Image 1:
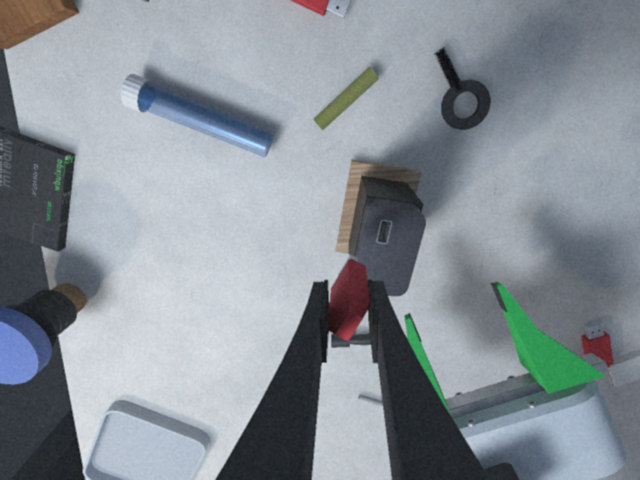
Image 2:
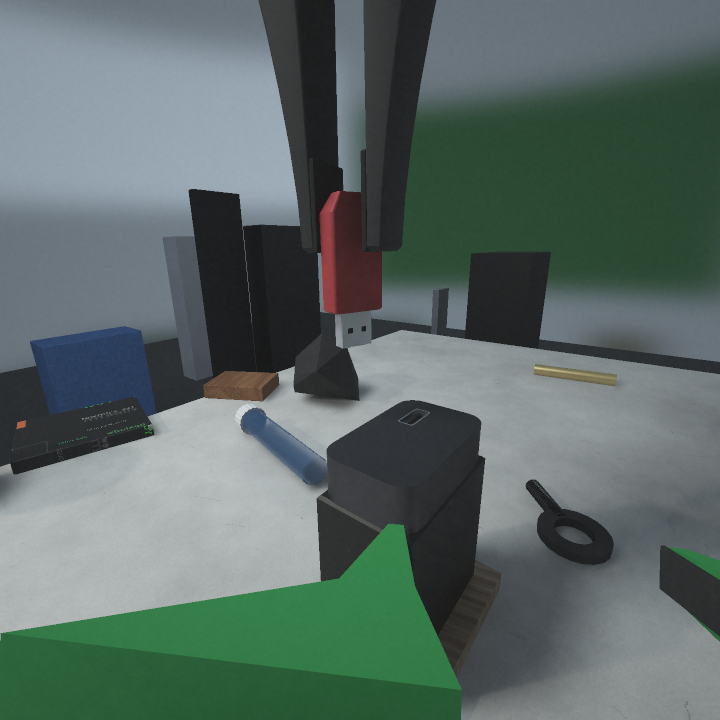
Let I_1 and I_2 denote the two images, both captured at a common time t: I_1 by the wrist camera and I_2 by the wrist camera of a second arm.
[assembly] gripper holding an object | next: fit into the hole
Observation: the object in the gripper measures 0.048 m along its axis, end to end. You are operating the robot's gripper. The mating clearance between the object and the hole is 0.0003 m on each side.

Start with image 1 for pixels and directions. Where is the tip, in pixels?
(347, 265)
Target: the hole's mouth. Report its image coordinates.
(384, 232)
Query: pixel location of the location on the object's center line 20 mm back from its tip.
(348, 286)
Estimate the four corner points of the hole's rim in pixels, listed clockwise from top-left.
(382, 220), (391, 222), (386, 243), (377, 241)
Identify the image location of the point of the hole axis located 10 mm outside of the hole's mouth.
(386, 239)
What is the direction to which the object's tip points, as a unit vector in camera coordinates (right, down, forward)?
[0.05, -0.37, 0.93]
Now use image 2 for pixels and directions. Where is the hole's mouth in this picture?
(414, 416)
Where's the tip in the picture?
(353, 344)
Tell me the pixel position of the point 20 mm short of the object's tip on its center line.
(352, 286)
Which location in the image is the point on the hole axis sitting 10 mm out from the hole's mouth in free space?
(415, 390)
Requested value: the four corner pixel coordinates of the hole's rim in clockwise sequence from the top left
(399, 421), (416, 409), (429, 412), (411, 425)
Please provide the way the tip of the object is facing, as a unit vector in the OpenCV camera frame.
[0.02, 0.96, 0.28]
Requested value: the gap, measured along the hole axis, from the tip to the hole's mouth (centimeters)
2.60
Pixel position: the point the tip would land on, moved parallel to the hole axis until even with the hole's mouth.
(355, 413)
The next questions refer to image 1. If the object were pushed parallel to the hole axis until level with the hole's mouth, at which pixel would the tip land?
(346, 244)
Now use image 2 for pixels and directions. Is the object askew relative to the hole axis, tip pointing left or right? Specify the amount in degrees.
0°
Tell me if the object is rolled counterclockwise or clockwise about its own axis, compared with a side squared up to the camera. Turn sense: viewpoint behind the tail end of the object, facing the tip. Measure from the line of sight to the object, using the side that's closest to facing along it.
counterclockwise
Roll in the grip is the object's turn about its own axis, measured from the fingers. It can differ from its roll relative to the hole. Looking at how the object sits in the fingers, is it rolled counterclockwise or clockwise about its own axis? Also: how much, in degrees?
30° clockwise
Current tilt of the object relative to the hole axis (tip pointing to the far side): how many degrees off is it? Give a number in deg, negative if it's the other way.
-1
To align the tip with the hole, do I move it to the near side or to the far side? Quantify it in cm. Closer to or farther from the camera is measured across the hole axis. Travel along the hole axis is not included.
0.15 cm to the near side
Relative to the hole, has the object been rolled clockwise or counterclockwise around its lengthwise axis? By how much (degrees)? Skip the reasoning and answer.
19° clockwise
